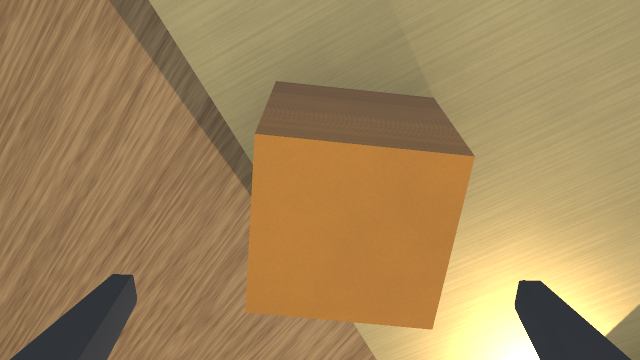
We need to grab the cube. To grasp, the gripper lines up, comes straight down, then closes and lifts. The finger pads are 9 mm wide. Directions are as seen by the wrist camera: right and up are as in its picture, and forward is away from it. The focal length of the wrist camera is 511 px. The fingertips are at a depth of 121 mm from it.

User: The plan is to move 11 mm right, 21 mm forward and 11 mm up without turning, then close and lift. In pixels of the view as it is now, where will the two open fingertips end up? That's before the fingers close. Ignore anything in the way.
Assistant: [202, 231] and [527, 236]

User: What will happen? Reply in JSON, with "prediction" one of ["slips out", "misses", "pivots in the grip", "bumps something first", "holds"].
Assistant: {"prediction": "misses"}
